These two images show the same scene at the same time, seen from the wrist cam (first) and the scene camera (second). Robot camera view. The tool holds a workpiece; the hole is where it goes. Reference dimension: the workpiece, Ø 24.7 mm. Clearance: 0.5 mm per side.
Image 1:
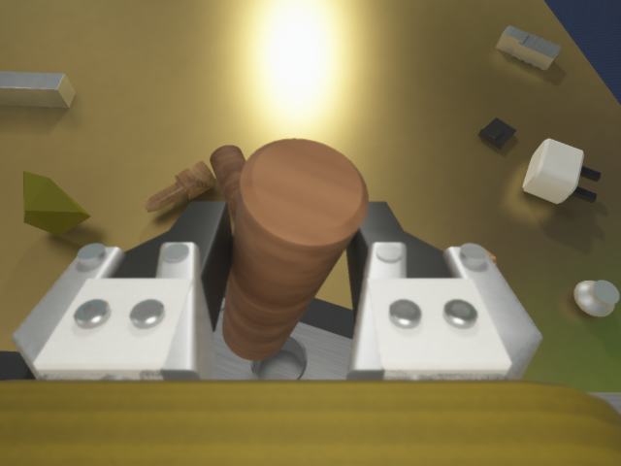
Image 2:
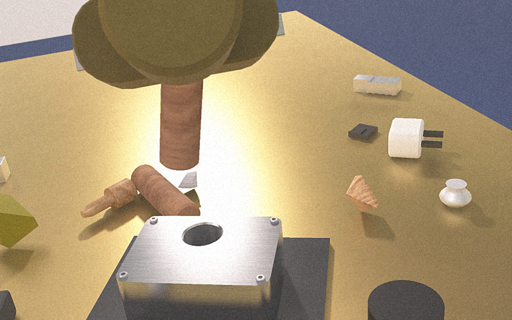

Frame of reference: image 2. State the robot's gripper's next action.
Swing the workpiece's tail end 11 degrees left, pivoting on its leading end. Move the workpiece 7.0 mm right. Then push it straight in.

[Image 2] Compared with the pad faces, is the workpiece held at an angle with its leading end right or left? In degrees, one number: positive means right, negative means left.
-13

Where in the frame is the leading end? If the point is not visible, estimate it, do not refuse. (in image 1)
[255, 328]

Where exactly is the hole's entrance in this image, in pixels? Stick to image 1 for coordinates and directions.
[278, 359]

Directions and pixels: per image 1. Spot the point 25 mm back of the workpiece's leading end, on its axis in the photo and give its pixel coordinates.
[263, 305]

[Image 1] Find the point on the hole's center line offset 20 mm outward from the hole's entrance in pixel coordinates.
[277, 349]

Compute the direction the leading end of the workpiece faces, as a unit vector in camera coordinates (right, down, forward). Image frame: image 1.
[-0.22, 0.50, 0.84]

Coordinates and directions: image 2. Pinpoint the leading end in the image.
[179, 163]

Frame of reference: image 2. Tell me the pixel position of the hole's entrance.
[202, 233]

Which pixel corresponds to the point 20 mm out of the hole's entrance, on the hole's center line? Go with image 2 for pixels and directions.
[198, 208]

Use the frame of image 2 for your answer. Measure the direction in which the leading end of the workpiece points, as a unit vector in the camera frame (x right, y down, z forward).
[-0.09, 0.91, 0.41]

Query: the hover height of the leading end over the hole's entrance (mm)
54.5 mm

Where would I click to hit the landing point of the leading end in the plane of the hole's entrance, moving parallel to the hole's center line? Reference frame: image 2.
[191, 235]

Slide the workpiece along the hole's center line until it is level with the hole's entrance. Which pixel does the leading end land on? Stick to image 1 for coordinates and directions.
[264, 359]
